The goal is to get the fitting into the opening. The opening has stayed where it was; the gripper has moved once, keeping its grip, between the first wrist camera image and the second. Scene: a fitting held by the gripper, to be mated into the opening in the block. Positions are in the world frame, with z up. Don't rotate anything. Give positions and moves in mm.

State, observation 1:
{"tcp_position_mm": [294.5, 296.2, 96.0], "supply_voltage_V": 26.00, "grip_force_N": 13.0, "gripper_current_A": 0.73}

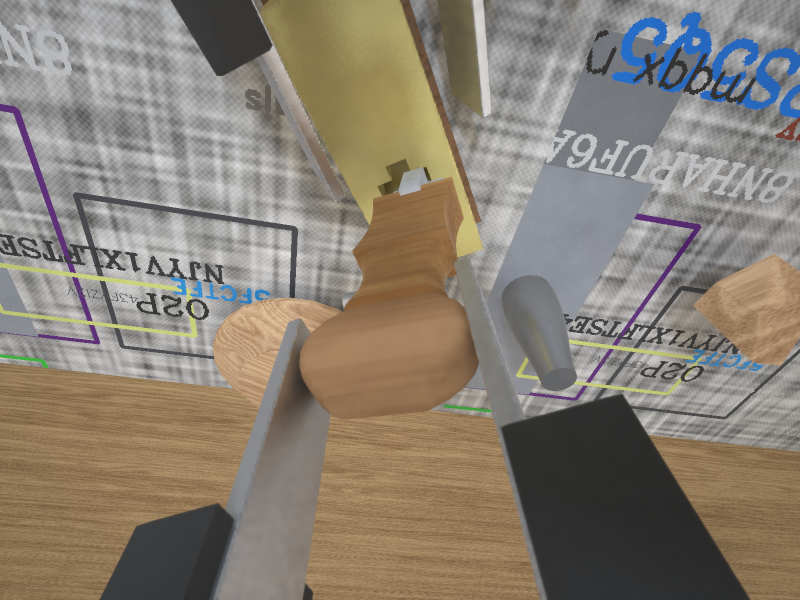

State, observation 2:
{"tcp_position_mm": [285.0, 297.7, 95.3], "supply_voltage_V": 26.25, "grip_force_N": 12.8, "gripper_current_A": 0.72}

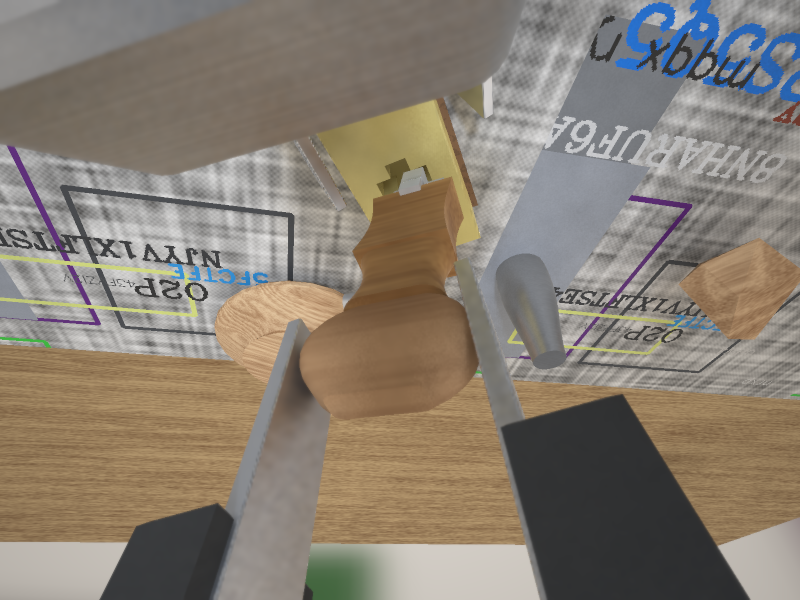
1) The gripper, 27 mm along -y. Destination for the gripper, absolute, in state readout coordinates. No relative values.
[285.0, 270.7, 95.3]
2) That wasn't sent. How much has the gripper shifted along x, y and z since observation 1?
[-9.5, 1.5, -0.7]
